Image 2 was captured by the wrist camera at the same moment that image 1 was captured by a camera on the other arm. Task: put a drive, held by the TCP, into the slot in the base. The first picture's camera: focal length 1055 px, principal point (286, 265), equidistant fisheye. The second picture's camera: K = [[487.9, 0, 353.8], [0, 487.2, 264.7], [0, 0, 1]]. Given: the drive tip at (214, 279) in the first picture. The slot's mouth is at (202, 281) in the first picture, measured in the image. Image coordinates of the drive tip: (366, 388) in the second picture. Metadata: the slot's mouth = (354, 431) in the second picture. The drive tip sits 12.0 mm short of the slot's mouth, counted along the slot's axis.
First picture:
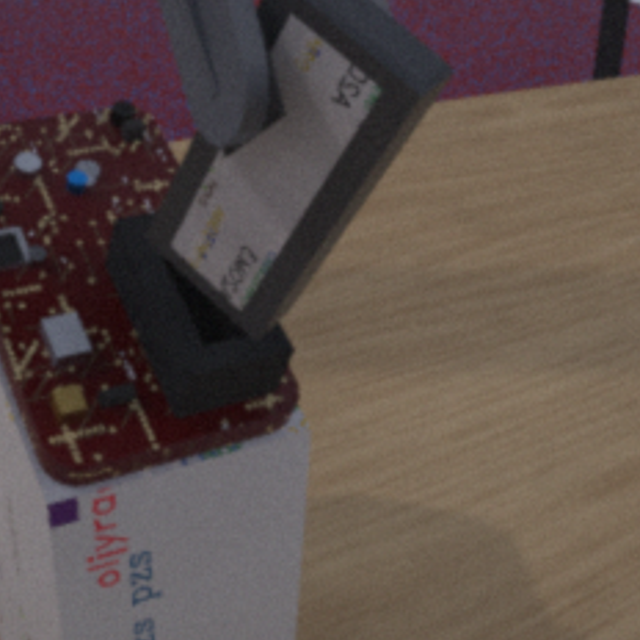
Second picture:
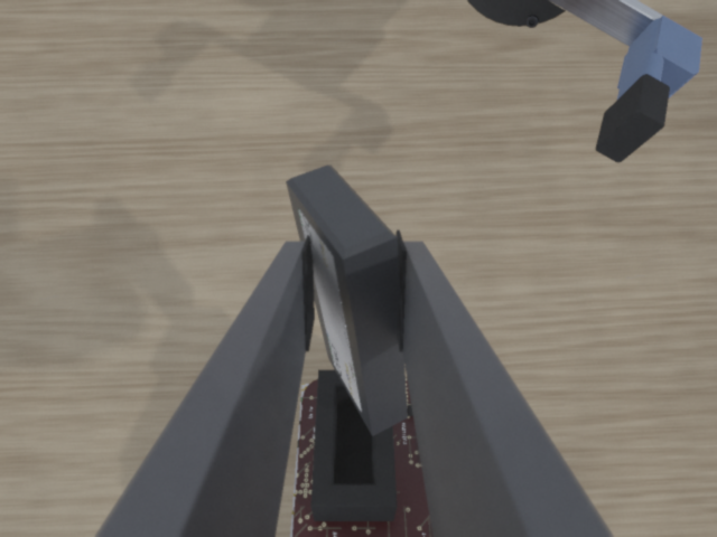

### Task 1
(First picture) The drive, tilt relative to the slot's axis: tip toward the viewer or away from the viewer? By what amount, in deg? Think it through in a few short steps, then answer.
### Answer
If it were straight, the drive would be seen about 42° from end-on
It's seen about 42° from end-on
Its rear end leans 42 - 42 = 0°
Final answer: 0 deg
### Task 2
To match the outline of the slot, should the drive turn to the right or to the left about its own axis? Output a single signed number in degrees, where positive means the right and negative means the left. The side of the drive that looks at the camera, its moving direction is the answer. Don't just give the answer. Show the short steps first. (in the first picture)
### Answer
Across its tip, its midline runs from (165, 233) to (265, 326)
Matched to the slot, that would run from (189, 224) to (241, 337)
So it's rolled about 27° to the right
Final answer: -27
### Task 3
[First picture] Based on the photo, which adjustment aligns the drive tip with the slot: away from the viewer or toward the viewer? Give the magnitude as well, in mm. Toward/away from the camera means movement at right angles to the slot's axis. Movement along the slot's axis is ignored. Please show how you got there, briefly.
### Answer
The first picture: tip at (214, 279), slot at (202, 281)
The second picture: tip at (366, 388), slot at (354, 431)
Let g be the gap along the axis, d the offset away from the first picture's camera, and s the offset to the right in the first picture
s ≈ 2.3 mm
In the first picture it looks 1.2 mm out along the axis: 0.66 g + 0.75 d - 0.01 s = 1.2
In the second picture it looks 12.4 mm out along the axis: 0.38 g - 0.73 d + 0.57 s = 12.4
Solving: g = 12.0 mm, d = -8.9 mm
Final answer: Away, 8.9 mm
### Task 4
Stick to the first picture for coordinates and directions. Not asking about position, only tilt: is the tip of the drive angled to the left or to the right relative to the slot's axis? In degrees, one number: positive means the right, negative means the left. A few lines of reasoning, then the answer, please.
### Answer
Tip at (214, 279)
50 mm back along its center line: (315, 107)
If it were straight, that would be at (278, 91)
The difference has a component of 40.3 px to the right
At about 5.92 px/mm, that's 40.3 / 5.92 = 6.8 mm
Its rear end leans asin(6.8 / 50) = 8° that way, so its tip points to the left
Final answer: -8
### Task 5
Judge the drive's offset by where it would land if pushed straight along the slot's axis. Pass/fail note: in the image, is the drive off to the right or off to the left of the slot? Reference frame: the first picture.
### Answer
Off to the right
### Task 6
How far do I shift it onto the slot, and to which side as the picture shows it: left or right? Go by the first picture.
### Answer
2.3 mm to the left
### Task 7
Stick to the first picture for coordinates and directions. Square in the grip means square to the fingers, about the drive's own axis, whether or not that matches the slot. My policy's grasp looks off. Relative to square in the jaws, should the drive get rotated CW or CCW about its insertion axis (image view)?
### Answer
CW
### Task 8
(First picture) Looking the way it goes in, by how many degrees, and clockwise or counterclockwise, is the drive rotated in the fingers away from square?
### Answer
It's rotated 26° counterclockwise away from square.
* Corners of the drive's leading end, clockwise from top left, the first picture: (151, 243), (179, 223), (278, 314), (252, 337)
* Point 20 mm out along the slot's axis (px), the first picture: (222, 219)
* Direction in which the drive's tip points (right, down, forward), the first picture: [-0.39, 0.59, 0.71]
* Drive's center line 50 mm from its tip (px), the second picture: (347, 273)
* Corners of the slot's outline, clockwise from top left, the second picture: (336, 385), (372, 385), (374, 483), (333, 483)
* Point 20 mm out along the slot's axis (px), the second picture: (354, 402)
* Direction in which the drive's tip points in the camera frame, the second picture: [0.10, 0.72, 0.69]
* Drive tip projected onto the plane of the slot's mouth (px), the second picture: (365, 405)
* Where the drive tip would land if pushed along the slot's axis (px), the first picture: (202, 315)
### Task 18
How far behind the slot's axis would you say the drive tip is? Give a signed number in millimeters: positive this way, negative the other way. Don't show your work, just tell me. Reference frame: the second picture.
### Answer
+8.6
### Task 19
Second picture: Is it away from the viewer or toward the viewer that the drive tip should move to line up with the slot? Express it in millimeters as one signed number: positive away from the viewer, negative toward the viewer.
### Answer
-8.6
